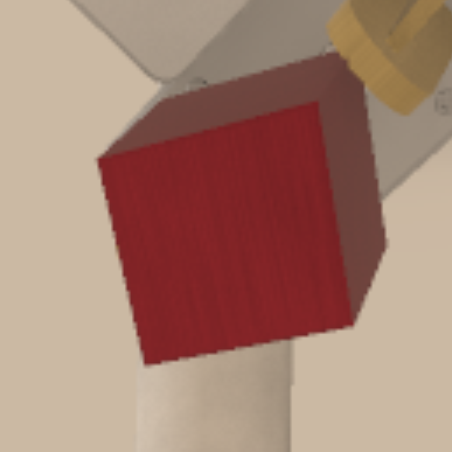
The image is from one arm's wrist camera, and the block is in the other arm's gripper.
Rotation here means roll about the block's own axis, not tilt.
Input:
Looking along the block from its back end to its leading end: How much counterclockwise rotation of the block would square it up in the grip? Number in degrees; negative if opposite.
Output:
-32
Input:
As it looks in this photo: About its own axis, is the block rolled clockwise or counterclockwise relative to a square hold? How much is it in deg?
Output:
Clockwise, 32 degrees
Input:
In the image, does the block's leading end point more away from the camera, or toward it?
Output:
Toward
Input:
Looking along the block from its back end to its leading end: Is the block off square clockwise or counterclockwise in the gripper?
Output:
Counterclockwise
